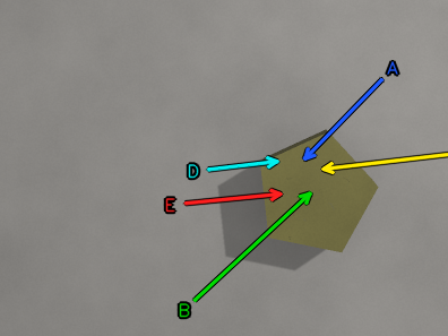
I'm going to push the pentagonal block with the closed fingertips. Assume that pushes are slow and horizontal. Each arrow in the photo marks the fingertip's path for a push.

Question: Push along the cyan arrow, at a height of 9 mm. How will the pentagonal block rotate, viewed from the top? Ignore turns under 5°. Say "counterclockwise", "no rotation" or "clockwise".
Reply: clockwise
